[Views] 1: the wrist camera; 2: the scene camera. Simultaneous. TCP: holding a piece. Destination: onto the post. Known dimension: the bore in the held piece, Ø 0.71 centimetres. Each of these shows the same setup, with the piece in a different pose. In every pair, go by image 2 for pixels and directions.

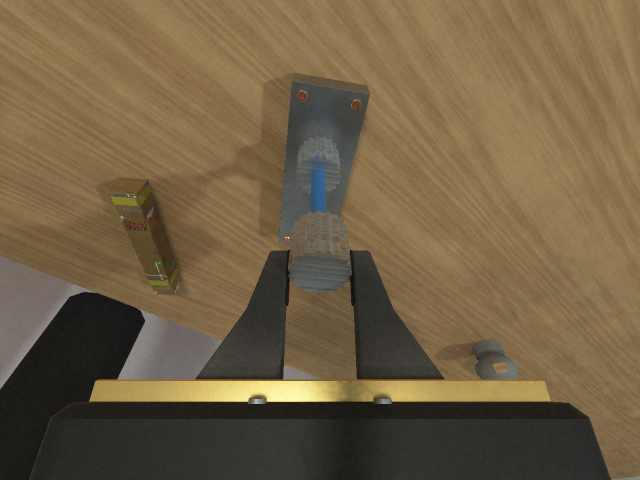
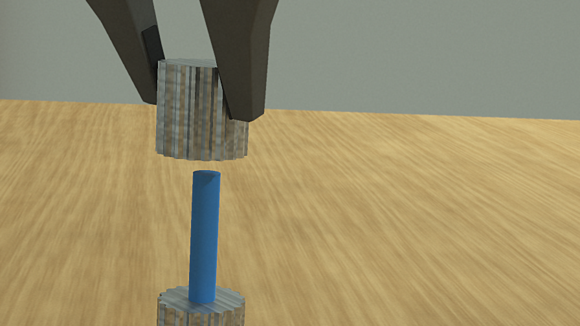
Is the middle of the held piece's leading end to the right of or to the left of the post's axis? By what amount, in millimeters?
Left, 1.4 mm
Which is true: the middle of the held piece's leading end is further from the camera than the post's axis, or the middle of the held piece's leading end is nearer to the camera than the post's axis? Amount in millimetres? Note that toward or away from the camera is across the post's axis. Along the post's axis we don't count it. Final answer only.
Nearer, 2.6 mm
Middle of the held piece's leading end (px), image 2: (201, 152)
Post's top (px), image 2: (206, 172)
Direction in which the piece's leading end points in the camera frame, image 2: [-0.06, 0.98, 0.19]

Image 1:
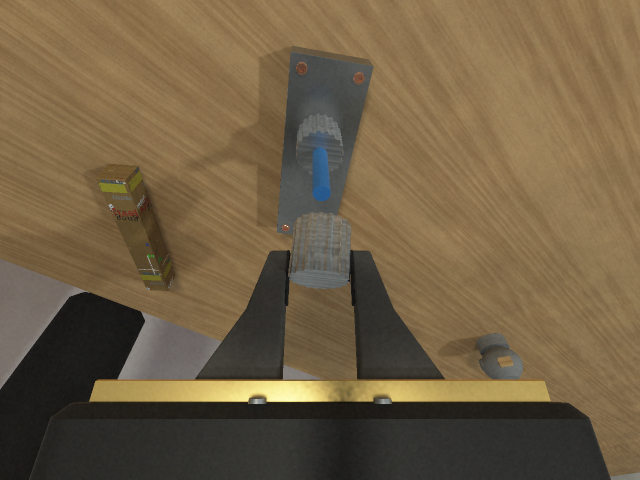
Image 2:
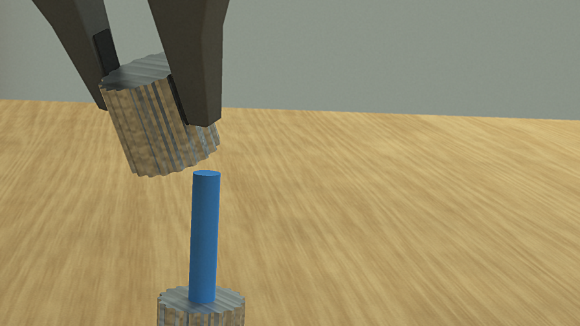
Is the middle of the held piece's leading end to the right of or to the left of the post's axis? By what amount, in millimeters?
Left, 7.7 mm
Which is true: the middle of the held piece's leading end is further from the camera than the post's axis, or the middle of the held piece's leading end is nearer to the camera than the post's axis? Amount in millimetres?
Nearer, 8.1 mm
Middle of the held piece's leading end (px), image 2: (175, 153)
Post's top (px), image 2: (206, 172)
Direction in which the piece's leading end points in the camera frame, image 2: [0.26, 0.87, 0.41]

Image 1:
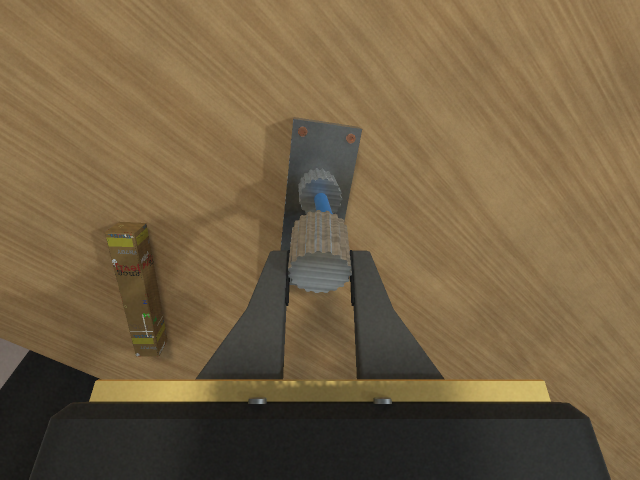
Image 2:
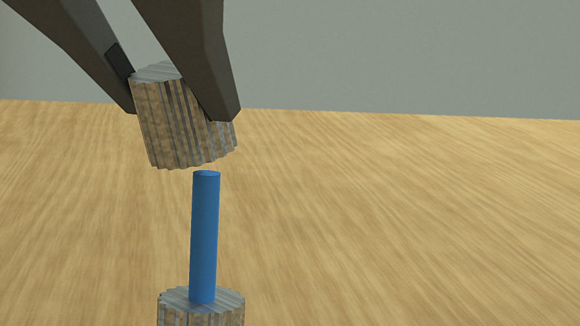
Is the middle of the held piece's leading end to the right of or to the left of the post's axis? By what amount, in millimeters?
Left, 3.4 mm
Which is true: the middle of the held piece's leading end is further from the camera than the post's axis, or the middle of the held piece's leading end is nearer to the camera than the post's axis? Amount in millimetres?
Further, 1.5 mm
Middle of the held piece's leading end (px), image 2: (193, 152)
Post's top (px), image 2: (206, 172)
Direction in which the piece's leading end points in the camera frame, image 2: [0.19, 0.92, 0.35]

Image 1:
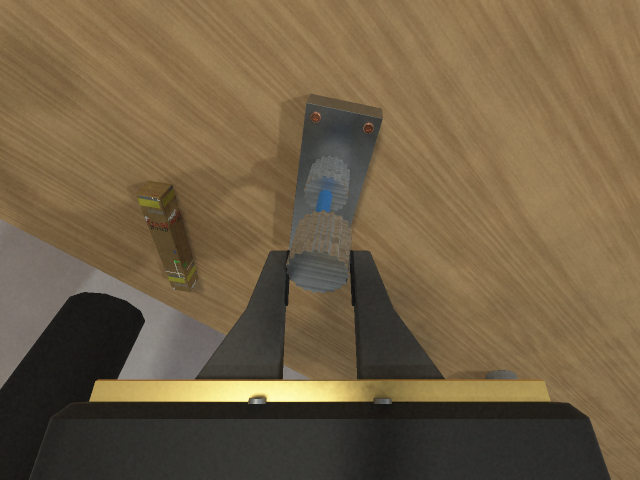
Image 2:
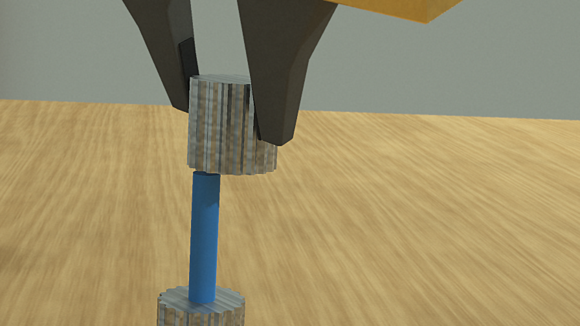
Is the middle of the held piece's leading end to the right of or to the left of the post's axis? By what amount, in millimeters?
Right, 6.1 mm
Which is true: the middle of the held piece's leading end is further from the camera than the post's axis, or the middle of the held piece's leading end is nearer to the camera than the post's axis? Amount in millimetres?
Further, 1.7 mm
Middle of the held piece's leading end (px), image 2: (231, 166)
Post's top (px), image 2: (206, 172)
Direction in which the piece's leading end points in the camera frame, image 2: [-0.06, 0.98, 0.19]

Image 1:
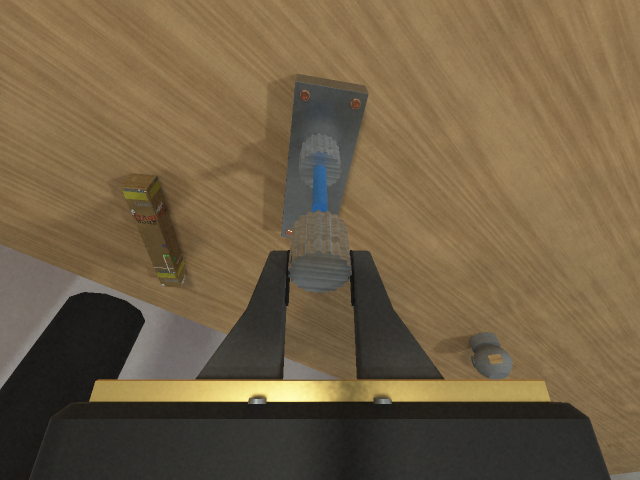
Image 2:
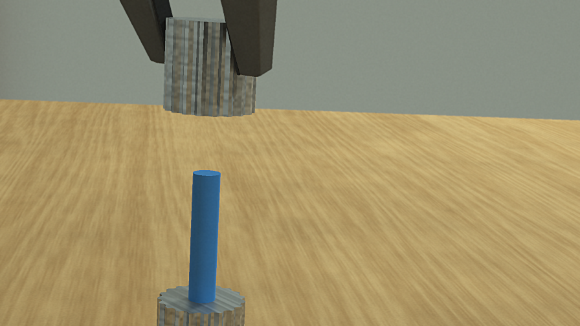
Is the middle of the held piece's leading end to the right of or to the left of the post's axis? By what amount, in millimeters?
0.0 mm
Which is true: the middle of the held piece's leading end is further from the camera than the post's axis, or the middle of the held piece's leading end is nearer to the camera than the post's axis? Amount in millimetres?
0.0 mm
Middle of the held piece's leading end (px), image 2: (209, 110)
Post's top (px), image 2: (206, 172)
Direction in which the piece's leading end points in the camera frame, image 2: [-0.06, 0.98, 0.19]
